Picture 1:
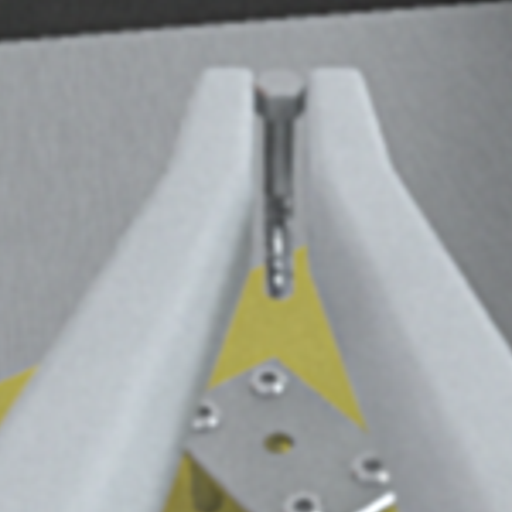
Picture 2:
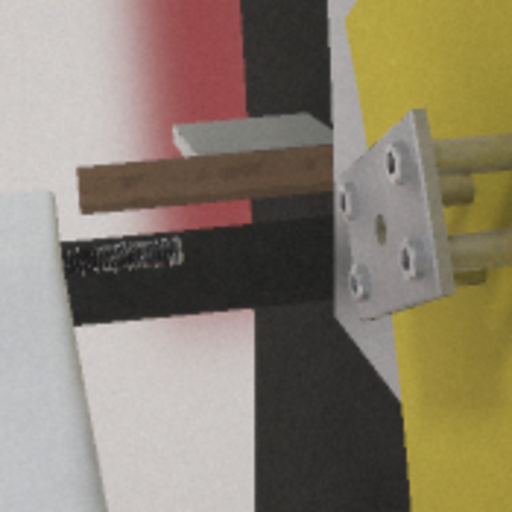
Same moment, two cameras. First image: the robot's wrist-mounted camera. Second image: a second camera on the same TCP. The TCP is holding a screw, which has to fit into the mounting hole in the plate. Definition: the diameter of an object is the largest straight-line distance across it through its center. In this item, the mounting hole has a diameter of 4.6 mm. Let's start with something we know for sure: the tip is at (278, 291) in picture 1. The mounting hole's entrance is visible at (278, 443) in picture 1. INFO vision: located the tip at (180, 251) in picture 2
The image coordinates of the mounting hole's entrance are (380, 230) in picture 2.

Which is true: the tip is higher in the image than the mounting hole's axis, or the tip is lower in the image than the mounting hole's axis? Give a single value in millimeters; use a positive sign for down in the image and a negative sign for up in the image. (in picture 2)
0.0
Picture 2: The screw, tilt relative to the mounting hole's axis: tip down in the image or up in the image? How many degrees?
0°
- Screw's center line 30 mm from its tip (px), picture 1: (278, 94)
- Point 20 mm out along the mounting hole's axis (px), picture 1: (278, 343)
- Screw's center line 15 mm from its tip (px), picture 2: (72, 261)
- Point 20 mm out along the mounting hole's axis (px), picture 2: (246, 244)
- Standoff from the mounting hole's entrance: 29.3 mm
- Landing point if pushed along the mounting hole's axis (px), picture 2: (381, 230)
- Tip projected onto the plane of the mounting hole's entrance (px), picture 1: (278, 443)
